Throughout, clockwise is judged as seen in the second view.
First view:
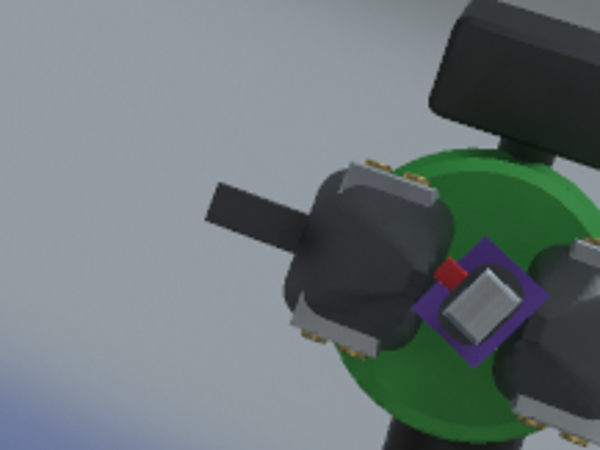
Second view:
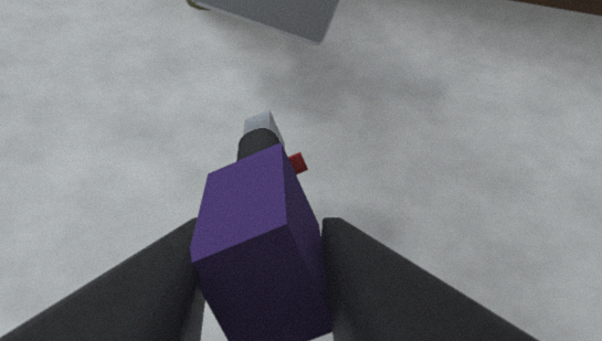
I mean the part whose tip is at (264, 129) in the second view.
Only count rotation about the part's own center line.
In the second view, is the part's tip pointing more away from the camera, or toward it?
away
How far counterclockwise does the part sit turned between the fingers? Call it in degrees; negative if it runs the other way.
24.2
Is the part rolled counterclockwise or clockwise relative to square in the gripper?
counterclockwise
